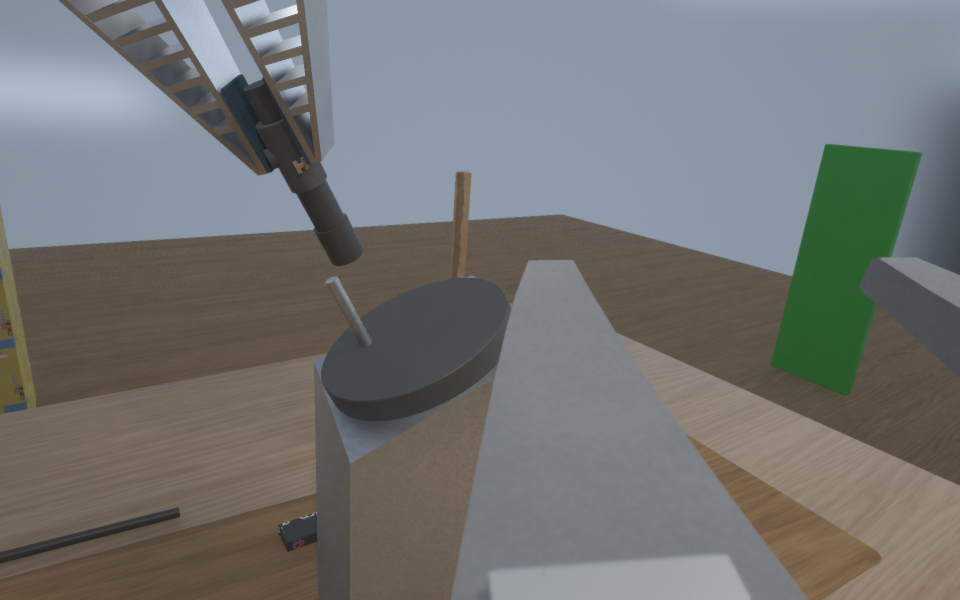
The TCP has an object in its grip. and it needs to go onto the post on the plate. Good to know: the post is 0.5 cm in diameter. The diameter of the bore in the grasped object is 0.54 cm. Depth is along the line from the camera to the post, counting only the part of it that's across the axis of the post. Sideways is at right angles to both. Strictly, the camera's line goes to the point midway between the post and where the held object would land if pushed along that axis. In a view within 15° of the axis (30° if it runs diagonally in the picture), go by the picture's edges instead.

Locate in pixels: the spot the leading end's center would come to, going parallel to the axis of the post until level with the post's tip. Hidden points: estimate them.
[357, 273]
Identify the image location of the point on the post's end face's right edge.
[337, 276]
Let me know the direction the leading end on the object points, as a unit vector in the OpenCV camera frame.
[0.29, 0.75, 0.59]
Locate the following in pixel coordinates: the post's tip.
[331, 279]
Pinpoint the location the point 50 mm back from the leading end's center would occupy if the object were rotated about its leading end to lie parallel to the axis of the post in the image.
[277, 121]
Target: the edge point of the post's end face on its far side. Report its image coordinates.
[330, 277]
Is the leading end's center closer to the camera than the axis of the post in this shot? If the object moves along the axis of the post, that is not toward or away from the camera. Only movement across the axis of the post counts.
yes
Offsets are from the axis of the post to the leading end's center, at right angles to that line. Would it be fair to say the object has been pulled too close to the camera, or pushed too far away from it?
pulled
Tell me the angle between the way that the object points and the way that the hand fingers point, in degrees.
0°
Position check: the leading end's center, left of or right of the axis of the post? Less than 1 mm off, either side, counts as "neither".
right
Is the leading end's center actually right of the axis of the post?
yes
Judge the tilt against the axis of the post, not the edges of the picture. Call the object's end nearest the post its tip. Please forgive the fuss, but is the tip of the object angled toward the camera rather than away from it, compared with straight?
No
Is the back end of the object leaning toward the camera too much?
Yes
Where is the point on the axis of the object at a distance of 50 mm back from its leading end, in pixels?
[279, 126]
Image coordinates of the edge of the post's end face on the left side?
[325, 283]
